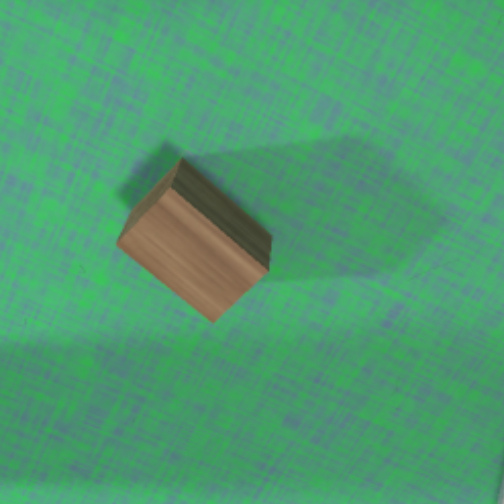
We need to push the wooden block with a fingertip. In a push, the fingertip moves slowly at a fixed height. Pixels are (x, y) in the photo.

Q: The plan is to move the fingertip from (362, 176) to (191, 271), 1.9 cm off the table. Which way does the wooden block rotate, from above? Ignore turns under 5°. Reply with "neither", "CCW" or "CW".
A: CW
